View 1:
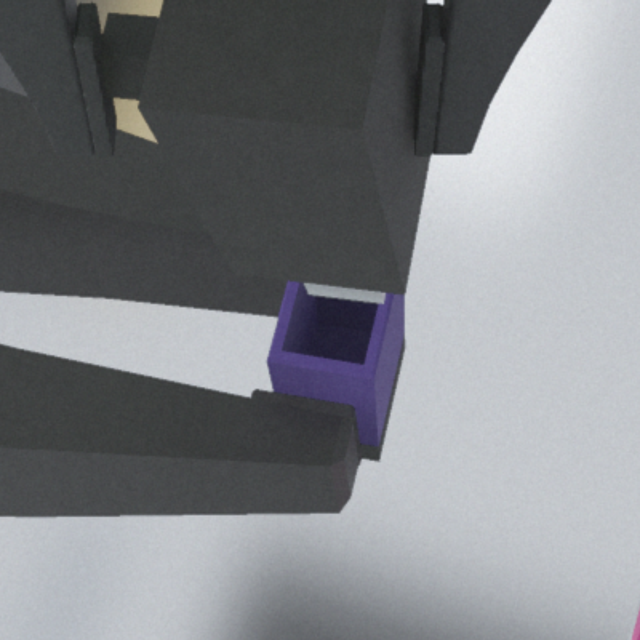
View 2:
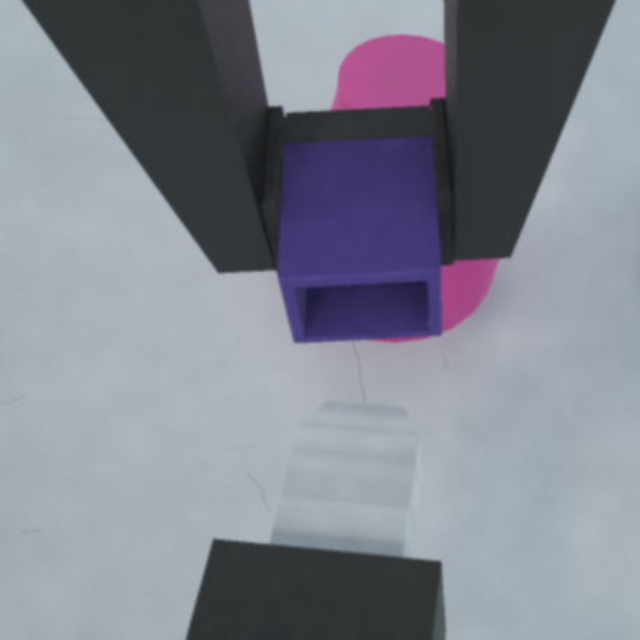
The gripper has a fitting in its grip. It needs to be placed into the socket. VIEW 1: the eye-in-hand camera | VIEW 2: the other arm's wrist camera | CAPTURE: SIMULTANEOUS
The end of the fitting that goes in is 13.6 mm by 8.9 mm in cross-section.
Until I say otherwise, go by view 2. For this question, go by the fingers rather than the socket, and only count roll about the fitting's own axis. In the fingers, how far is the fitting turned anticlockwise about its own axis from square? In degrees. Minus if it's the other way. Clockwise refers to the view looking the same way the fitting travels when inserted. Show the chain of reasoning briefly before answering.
Across its tip, its midline runs from (331, 412) to (405, 418)
Square in the fingers, that would run from (332, 416) to (404, 414)
So it's rolled about 11° clockwise
Answer: -11
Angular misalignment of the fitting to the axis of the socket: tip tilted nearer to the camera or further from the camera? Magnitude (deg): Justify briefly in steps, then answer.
If it were straight, the fitting would be seen about 62° from end-on
It's seen about 60° from end-on
Its back end leans 62 - 60 = 2° nearer to the camera, so its tip points further from the camera
Answer: 2° further
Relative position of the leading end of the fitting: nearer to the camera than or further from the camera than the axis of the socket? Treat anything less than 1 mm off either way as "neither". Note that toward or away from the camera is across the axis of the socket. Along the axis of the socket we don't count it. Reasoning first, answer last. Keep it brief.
View 2: tip at (368, 415), socket at (364, 310)
View 1: tip at (361, 260), socket at (335, 305)
Let g be the gap along the axis, d the offset away from view 2's camera, and s the offset to the right in view 2
s ≈ 0.3 mm
In view 2 it looks 12.2 mm out along the axis: 0.83 g + 0.56 d = 12.2
In view 1 it looks 3.7 mm across the axis (right is positive): 0.93 d + 0.37 s = 3.7
Solving: g = 12.1 mm, d = 3.9 mm
Answer: Further
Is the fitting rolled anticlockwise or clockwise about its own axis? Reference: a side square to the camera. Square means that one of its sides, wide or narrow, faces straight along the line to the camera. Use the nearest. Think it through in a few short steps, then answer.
Across its tip, its midline runs from (331, 412) to (405, 418)
Square to the camera, that would run from (331, 408) to (404, 421)
So it's rolled about 10° anticlockwise
Answer: Anticlockwise
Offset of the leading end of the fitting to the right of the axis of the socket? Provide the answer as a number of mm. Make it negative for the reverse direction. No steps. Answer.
0.3
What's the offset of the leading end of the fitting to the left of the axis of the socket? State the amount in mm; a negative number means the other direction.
-0.3
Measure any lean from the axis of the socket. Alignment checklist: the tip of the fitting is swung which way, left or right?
right
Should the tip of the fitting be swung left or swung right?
It should be swung left.
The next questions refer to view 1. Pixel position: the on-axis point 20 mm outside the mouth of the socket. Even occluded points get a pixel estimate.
(326, 219)
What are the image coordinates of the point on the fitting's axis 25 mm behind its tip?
(331, 167)
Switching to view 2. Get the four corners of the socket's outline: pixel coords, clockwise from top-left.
(293, 287), (427, 280), (429, 331), (304, 338)
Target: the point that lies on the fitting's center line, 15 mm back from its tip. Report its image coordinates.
(345, 537)
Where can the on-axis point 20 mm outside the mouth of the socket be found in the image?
(366, 464)
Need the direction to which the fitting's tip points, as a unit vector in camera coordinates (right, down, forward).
[0.11, -0.76, 0.63]
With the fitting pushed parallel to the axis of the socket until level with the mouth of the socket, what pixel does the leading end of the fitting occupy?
(366, 328)
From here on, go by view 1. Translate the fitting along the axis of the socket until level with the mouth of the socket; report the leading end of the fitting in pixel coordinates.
(365, 310)
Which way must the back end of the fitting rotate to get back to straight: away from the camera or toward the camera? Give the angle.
Away from the camera, 8°
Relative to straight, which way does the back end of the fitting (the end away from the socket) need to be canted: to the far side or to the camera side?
Far side
